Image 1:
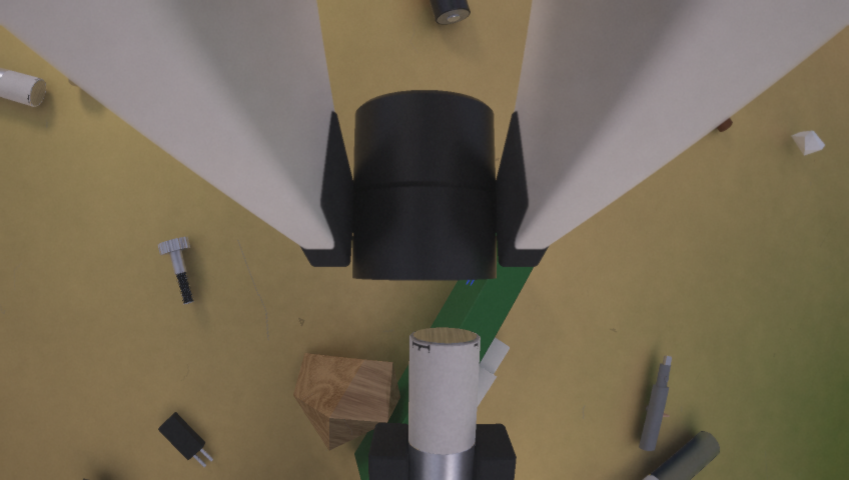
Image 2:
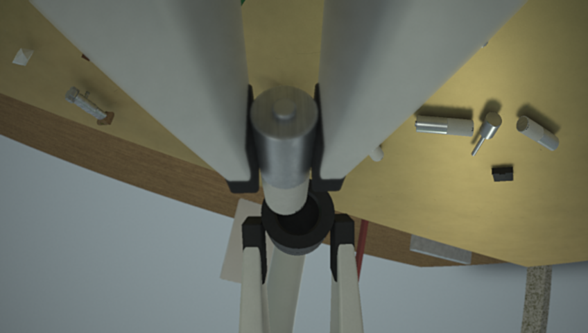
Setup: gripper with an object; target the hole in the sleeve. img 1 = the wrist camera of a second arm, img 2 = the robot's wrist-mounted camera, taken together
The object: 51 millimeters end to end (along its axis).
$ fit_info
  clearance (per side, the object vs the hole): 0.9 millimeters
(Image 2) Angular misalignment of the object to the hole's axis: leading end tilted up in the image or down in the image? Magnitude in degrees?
6 degrees down

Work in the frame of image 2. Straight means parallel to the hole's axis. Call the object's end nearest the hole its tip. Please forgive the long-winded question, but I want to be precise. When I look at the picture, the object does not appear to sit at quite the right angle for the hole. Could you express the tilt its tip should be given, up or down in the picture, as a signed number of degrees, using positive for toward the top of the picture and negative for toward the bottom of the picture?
+6°

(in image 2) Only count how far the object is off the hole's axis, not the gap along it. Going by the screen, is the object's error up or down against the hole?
The error is up on the screen.

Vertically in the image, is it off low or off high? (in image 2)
High

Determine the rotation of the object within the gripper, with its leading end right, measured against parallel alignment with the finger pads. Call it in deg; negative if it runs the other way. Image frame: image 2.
0

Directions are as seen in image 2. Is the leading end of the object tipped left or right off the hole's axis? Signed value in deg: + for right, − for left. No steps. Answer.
-1

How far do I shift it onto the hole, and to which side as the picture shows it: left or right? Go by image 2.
4.2 mm to the right

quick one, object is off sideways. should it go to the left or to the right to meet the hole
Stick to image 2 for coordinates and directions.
to the right

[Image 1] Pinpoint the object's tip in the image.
(445, 334)

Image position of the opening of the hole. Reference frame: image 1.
(424, 277)

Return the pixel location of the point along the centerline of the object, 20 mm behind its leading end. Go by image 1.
(442, 424)

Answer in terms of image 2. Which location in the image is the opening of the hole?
(297, 211)

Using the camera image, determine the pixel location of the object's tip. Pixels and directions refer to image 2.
(285, 195)

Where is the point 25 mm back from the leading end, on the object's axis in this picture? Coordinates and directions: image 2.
(285, 163)

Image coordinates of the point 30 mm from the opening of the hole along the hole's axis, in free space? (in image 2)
(298, 190)

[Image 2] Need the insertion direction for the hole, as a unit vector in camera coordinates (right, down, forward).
[0.00, 0.34, 0.94]

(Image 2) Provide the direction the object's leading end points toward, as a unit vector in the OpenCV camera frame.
[-0.01, 0.43, 0.90]

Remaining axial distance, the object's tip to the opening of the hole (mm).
11.7 mm

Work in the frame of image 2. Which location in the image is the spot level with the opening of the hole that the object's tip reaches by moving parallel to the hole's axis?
(286, 203)

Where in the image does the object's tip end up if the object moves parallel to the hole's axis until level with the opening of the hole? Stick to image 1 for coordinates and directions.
(445, 277)
